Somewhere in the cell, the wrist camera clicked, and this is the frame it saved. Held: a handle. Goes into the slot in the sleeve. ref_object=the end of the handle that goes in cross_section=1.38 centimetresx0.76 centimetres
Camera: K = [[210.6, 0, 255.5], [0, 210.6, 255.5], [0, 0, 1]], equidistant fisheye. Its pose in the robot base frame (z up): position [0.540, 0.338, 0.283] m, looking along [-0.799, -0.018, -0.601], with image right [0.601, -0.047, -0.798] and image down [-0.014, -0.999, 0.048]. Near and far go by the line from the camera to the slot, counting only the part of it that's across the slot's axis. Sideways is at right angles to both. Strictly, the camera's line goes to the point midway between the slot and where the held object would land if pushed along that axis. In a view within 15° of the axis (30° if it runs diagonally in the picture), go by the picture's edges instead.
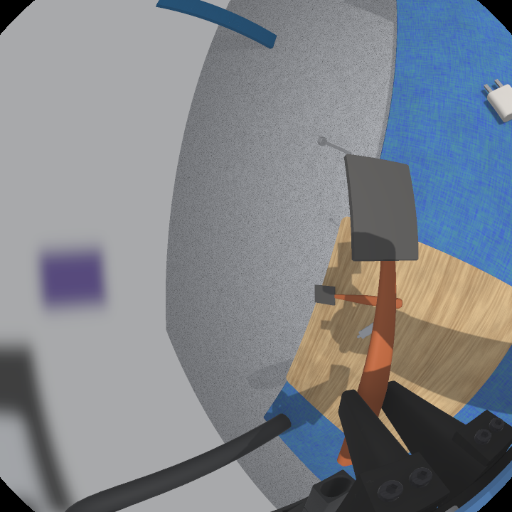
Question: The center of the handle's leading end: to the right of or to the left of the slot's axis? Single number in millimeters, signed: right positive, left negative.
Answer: 0.3
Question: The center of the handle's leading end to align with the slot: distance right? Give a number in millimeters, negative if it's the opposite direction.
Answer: -0.3
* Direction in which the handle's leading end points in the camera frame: [0.00, 1.00, -0.02]
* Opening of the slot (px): [336, 485]
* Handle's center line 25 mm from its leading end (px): [358, 435]
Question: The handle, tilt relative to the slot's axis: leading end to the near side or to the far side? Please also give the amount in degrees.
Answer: 0°
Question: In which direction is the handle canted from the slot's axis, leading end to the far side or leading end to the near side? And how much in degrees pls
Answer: 0°
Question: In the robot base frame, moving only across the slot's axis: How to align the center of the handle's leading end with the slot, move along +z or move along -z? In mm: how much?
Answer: 4.3 mm +z
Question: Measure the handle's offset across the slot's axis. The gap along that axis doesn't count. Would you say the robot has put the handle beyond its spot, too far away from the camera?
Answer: Yes
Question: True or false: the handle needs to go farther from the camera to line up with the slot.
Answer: False
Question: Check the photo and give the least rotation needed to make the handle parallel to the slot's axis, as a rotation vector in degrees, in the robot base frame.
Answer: [0, 0, 0]
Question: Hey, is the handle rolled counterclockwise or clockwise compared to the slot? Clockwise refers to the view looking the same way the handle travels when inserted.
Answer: Clockwise
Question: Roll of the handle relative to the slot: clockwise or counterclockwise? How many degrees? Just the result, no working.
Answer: 23° clockwise
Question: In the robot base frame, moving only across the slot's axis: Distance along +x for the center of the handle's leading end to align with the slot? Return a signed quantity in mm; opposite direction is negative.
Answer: 1.0
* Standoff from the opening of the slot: 21.9 mm
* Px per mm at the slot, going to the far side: 1.3
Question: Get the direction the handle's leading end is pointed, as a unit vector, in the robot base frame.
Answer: [0.00, -1.00, 0.06]
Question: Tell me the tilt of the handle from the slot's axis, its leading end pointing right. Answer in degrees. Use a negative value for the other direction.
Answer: 0
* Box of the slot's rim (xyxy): [320, 474, 351, 497]
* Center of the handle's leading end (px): [347, 462]
